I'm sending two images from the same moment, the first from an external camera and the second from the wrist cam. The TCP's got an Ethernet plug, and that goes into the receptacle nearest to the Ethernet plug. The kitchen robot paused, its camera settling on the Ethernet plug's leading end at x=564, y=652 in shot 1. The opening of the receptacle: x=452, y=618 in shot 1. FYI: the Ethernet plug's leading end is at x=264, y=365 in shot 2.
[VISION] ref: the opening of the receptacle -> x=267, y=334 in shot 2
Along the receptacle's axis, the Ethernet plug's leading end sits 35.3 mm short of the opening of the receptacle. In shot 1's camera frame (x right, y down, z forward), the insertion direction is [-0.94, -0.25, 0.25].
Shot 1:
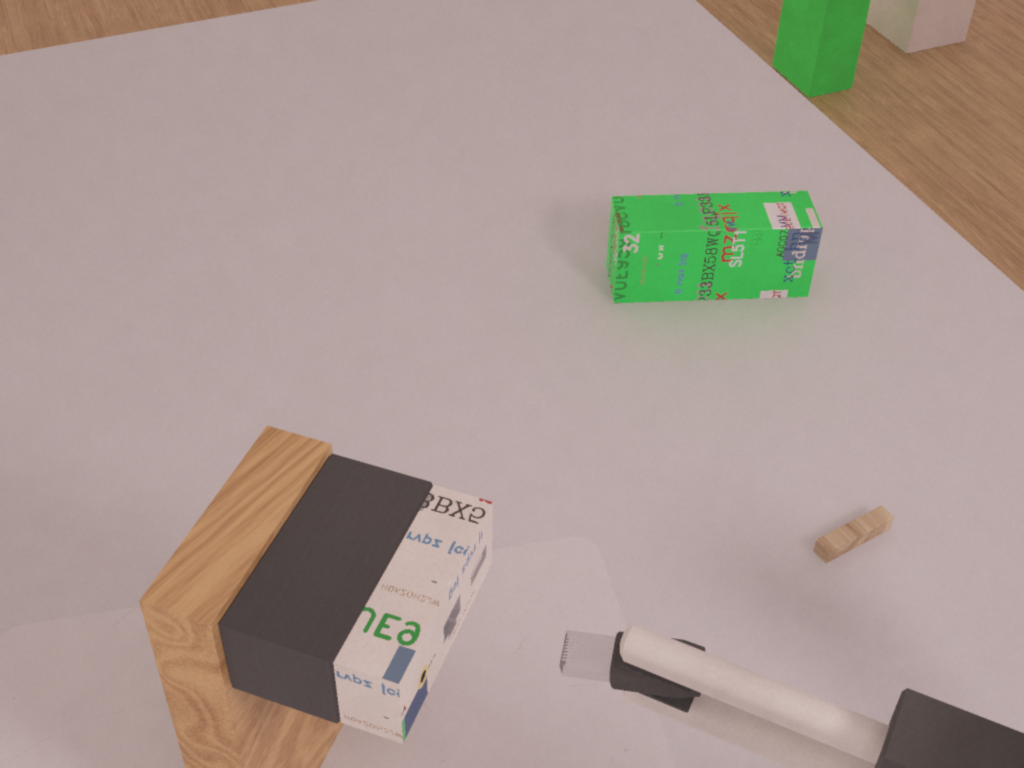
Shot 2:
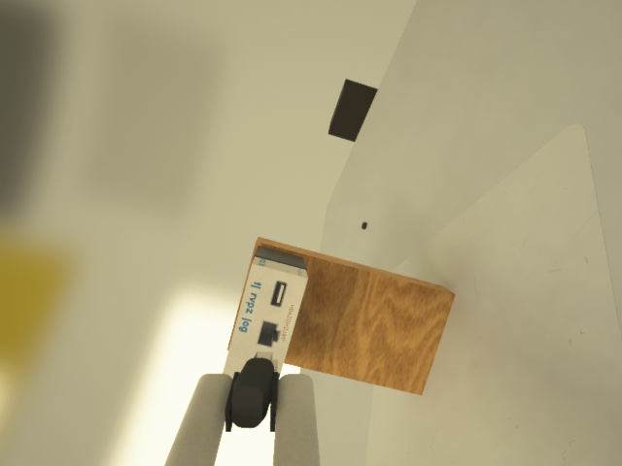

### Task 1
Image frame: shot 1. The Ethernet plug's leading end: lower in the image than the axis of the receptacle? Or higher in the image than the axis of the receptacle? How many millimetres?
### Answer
Higher, 0.3 mm

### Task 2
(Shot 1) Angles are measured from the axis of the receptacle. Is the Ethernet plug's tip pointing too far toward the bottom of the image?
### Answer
Yes

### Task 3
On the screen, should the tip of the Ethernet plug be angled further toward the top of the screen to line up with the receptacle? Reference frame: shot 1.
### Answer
Yes

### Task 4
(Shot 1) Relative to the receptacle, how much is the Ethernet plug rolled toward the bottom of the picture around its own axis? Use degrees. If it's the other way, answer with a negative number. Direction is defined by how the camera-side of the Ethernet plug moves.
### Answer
14

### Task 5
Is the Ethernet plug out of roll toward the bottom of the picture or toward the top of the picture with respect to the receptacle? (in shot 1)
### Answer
Down
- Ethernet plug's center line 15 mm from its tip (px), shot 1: x=614, y=659
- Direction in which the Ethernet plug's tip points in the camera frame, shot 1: [-0.96, -0.08, 0.25]
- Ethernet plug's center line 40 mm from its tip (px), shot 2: x=247, y=406
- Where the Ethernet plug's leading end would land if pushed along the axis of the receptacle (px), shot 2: x=267, y=333
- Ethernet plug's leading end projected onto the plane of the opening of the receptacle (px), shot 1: x=452, y=617
